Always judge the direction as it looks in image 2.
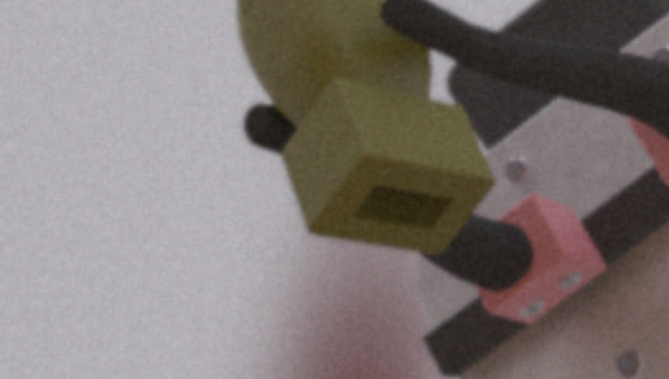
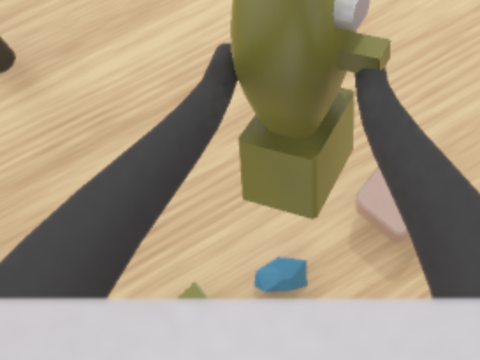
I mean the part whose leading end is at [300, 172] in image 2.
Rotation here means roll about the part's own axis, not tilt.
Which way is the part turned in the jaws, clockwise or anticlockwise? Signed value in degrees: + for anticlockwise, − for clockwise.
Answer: -21
